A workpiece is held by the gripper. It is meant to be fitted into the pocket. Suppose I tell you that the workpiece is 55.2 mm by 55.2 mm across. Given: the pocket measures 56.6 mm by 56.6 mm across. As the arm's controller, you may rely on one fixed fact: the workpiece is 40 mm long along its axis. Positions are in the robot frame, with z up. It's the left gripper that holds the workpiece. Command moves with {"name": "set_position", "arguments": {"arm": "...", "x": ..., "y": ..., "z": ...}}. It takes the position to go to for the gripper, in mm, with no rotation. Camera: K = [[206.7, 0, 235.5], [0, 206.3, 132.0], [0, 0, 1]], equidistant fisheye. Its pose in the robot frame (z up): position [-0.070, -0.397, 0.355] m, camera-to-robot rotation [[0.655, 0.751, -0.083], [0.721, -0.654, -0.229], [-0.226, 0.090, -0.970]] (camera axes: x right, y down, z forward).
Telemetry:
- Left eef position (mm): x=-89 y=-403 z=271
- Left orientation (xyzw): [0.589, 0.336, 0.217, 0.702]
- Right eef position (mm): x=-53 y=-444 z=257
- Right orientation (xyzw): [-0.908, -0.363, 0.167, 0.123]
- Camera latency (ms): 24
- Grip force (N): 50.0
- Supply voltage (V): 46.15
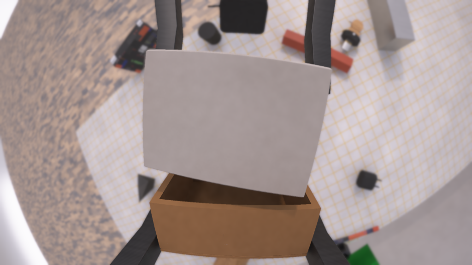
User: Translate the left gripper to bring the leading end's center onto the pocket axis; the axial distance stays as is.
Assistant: {"name": "set_position", "arguments": {"arm": "left", "x": -89, "y": -402, "z": 266}}
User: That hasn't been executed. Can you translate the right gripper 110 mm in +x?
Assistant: {"name": "set_position", "arguments": {"arm": "right", "x": 57, "y": -444, "z": 257}}
